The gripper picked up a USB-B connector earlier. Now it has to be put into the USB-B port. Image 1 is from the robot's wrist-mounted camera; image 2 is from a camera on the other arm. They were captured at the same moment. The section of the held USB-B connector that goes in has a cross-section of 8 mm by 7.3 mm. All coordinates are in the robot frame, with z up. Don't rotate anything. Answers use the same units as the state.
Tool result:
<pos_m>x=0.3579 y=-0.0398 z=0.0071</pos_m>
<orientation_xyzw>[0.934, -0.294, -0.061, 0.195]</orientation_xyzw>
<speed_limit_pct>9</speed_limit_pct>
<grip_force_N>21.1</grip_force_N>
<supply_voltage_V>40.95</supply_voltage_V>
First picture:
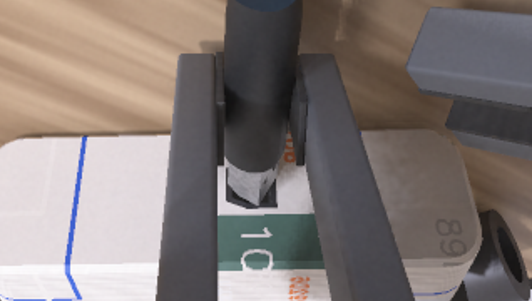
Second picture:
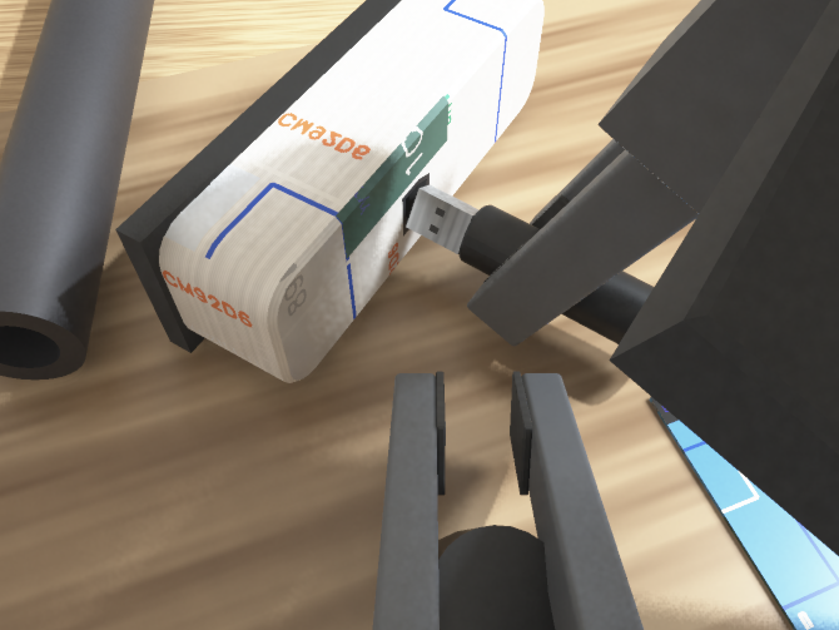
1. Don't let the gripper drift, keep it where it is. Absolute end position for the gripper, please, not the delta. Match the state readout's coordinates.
x=0.3579 y=-0.0398 z=0.0071
